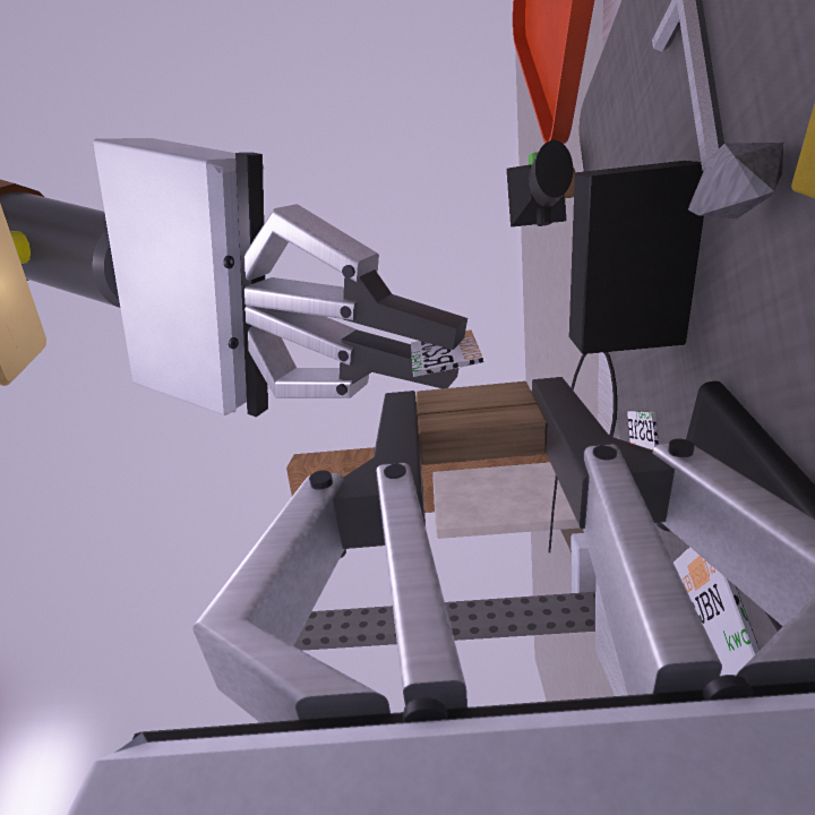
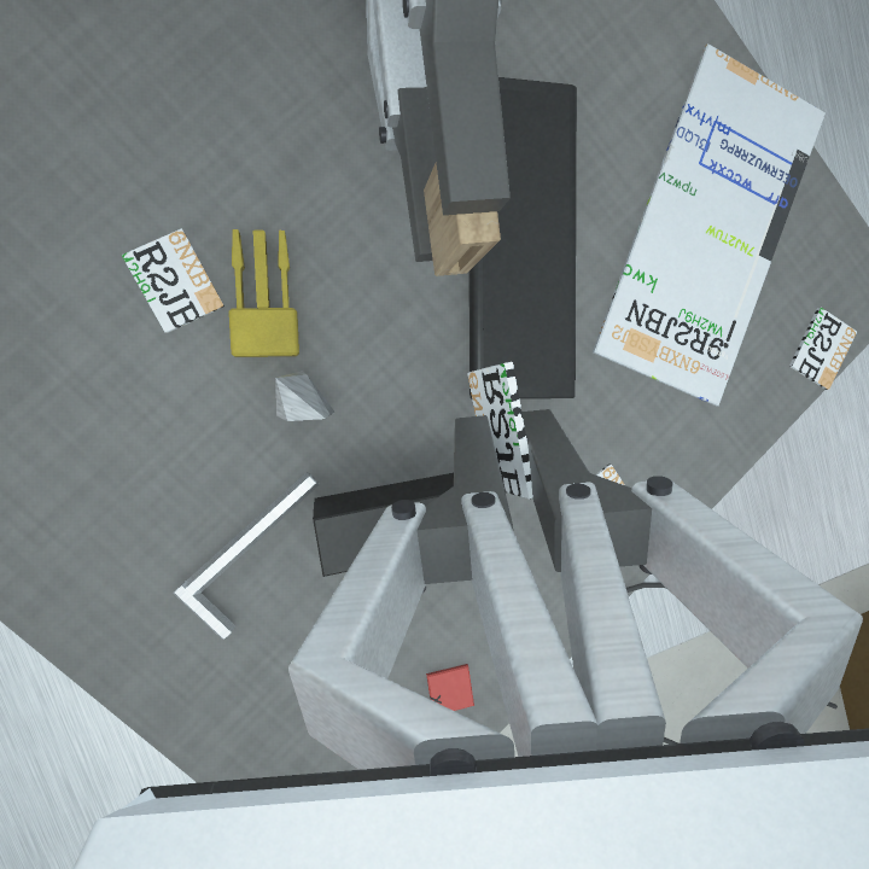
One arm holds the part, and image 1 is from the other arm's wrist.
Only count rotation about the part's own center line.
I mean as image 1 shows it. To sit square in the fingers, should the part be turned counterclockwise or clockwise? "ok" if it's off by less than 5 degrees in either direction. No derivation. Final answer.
clockwise
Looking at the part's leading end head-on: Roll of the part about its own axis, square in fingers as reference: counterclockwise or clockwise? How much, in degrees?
19 degrees counterclockwise
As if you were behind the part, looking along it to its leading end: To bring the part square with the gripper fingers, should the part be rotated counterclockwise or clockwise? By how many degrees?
19 degrees counterclockwise
